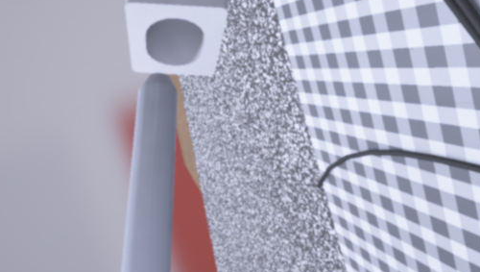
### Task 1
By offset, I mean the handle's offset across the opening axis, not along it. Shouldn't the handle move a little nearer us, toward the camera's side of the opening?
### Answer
Yes
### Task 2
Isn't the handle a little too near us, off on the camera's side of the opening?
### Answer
No
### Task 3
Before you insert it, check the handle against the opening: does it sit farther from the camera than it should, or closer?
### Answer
Farther
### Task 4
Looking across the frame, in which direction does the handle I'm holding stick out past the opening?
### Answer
To the left.
